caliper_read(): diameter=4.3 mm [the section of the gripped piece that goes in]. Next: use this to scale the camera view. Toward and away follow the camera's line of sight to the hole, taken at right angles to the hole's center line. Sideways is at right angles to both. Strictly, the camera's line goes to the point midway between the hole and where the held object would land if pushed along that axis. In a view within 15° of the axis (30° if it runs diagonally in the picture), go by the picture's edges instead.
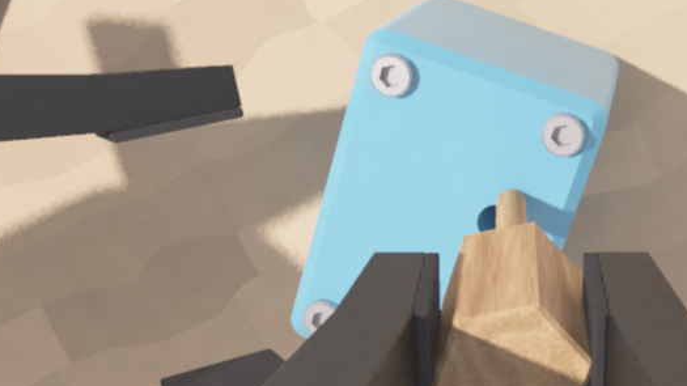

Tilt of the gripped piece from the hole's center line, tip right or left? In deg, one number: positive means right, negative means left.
-7
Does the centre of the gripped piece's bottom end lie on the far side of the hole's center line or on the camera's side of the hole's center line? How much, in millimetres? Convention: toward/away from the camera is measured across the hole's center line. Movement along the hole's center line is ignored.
Camera's side, 4.1 mm
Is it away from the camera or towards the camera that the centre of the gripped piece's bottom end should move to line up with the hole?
Away
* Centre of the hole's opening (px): [496, 223]
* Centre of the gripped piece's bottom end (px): [511, 202]
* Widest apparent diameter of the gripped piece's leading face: 29 px
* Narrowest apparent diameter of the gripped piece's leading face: 28 px
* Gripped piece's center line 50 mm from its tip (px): [511, 330]
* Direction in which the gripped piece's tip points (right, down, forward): [0.00, -0.37, 0.93]
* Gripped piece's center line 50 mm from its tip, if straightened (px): [455, 327]
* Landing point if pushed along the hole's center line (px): [511, 201]
